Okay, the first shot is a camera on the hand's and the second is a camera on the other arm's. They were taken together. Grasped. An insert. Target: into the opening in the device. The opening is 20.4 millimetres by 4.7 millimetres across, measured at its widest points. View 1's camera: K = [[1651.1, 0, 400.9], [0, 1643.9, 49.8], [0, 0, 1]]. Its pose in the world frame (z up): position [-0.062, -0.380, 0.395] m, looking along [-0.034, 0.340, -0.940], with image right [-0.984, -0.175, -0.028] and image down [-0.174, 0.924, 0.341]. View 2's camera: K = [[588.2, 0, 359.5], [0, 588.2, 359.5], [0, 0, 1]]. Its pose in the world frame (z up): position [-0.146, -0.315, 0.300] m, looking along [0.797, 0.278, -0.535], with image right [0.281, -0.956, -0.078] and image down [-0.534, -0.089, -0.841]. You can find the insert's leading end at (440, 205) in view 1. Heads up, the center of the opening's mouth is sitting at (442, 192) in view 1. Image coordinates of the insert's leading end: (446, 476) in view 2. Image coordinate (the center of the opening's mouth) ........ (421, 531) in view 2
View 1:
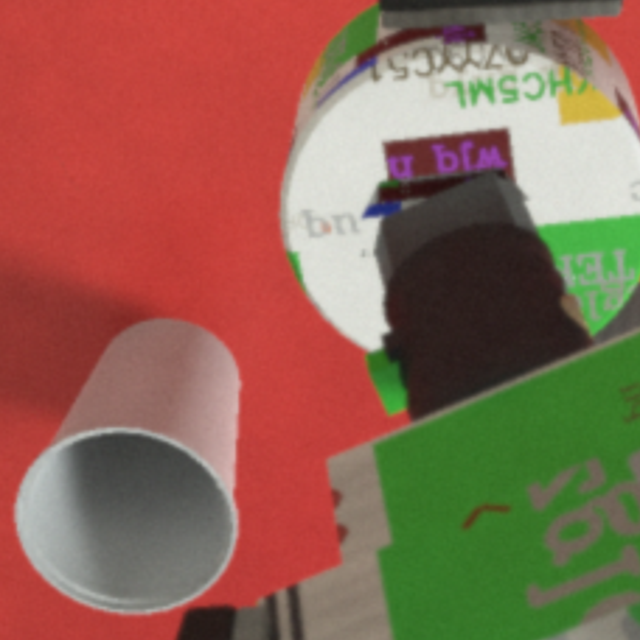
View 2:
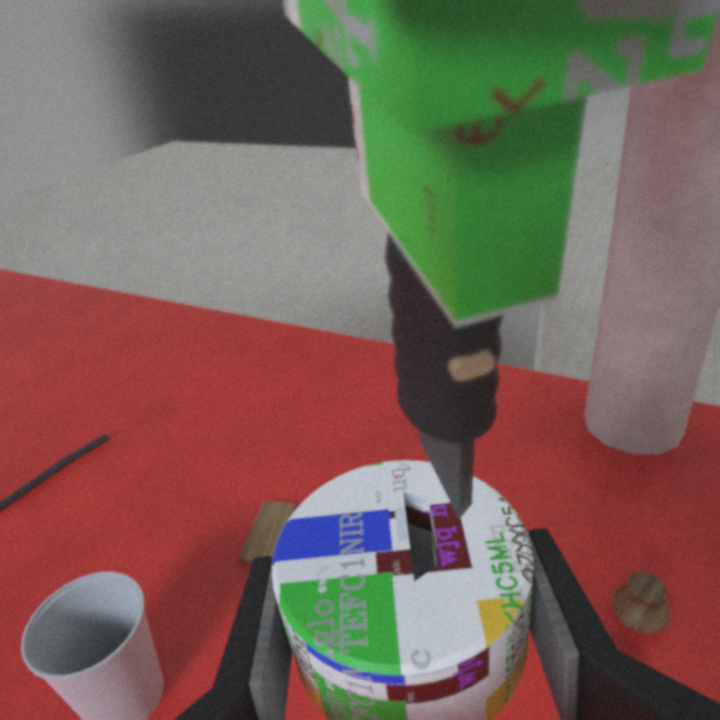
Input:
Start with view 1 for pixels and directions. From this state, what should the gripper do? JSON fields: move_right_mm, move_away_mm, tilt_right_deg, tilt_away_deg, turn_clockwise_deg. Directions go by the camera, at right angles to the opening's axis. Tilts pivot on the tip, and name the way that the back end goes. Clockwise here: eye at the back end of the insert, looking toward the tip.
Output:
{"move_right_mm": 0.2, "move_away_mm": 4.9, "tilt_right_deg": -9, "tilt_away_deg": 2, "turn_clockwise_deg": 14}

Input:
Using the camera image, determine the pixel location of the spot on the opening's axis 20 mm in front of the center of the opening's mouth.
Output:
(441, 277)

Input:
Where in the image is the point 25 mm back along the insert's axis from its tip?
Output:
(480, 319)

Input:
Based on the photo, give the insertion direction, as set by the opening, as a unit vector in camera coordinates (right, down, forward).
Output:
[0.03, -0.37, 0.93]

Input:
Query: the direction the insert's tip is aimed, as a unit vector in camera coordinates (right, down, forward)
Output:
[-0.13, -0.35, 0.93]

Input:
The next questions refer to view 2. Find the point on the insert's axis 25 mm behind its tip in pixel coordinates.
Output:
(445, 364)

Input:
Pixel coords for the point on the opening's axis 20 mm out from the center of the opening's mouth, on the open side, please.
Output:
(413, 445)

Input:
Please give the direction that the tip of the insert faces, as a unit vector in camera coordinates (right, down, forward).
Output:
[0.10, 0.75, 0.66]

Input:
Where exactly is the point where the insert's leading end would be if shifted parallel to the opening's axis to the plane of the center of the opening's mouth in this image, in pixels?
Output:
(449, 530)

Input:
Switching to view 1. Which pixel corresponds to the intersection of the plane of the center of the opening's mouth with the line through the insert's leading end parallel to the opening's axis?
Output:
(441, 154)
